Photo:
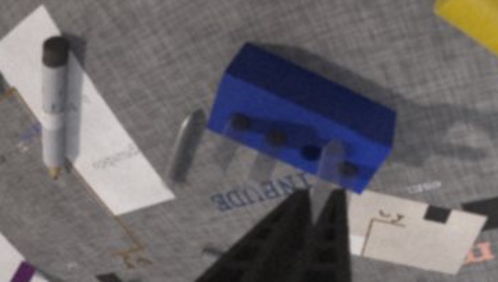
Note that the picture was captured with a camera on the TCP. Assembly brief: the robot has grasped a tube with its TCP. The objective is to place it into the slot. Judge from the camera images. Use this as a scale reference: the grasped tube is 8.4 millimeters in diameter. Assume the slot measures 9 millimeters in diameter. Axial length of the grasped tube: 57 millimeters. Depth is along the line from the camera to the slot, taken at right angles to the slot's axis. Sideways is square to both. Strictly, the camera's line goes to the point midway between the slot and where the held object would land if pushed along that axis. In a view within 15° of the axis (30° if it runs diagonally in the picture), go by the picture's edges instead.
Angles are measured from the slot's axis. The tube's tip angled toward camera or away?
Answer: toward

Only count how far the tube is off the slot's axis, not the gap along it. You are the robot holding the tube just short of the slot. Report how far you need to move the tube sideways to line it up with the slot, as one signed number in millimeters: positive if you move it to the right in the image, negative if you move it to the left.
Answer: -8.2 mm

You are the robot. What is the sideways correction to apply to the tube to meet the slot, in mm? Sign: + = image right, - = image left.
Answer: -8.2 mm

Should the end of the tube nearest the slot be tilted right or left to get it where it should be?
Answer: right

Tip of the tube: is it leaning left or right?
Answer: Left.

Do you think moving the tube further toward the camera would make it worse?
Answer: Yes

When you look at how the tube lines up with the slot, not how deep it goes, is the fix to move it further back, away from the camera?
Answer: Yes

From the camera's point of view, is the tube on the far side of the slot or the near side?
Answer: The near side
